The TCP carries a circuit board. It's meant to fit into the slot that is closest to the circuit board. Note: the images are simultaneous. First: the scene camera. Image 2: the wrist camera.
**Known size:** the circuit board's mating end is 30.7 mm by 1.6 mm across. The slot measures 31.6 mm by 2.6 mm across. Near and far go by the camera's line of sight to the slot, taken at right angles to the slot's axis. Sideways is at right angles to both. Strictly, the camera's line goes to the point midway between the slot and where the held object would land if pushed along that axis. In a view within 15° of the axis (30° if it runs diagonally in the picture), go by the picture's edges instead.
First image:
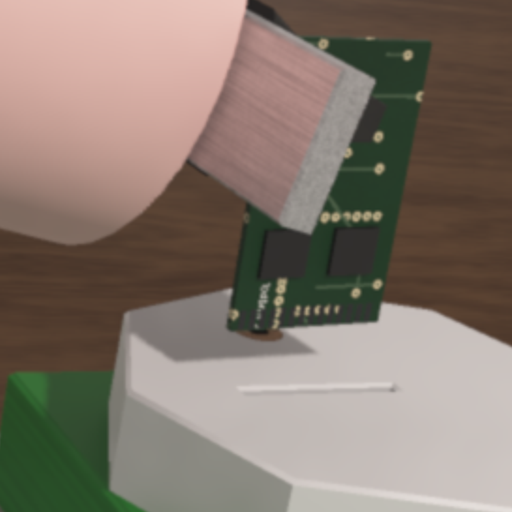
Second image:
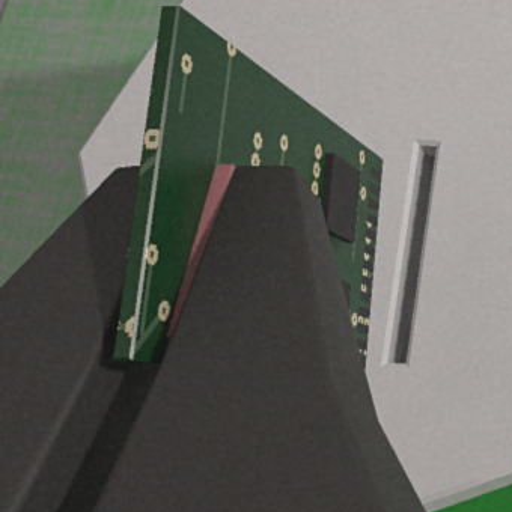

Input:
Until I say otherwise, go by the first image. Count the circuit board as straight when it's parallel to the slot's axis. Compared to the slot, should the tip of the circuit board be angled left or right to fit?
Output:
Left.
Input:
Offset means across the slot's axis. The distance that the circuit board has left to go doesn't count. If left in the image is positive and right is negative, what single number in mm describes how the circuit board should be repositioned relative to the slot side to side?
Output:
-5.4 mm
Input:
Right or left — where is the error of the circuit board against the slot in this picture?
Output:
Left
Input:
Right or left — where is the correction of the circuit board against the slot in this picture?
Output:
Right
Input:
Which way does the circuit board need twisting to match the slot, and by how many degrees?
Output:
Clockwise, 3°
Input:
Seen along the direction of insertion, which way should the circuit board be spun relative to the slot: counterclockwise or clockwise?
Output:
It should be spun clockwise.
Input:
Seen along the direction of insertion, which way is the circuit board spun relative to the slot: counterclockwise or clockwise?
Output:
It's spun counterclockwise.
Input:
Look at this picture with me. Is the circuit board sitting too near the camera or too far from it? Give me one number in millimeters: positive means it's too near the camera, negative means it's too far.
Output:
+2.0 mm
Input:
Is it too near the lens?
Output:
Yes
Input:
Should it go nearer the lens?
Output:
No
